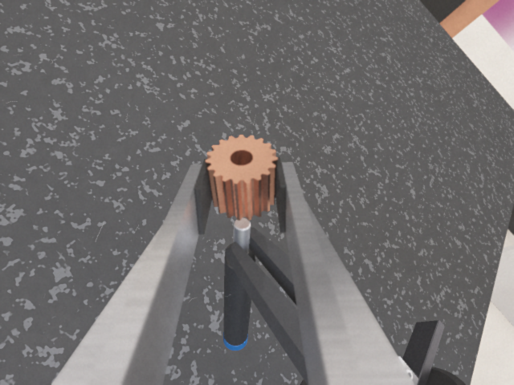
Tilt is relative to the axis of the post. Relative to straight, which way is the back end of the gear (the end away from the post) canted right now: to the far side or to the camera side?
Camera side
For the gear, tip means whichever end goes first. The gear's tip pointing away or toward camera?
away
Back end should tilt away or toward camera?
away
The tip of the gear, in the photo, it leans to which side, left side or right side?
right
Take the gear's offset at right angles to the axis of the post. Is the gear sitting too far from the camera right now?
Yes
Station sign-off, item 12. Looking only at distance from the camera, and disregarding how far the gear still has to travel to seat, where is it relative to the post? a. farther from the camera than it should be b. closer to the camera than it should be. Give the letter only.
a
